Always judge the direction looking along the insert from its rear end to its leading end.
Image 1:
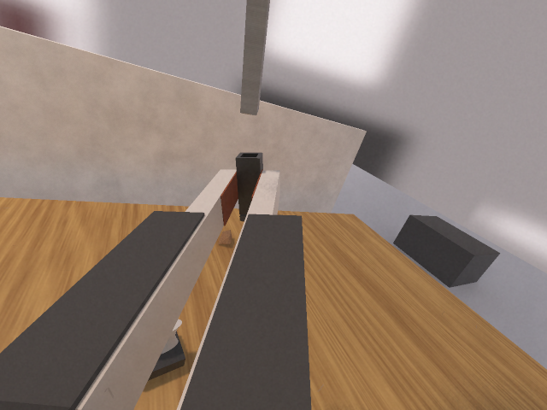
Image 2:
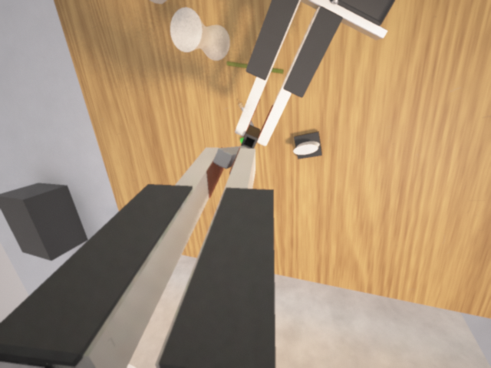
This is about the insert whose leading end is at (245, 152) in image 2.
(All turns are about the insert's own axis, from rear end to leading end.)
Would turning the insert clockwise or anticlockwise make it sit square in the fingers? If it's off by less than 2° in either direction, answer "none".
anticlockwise
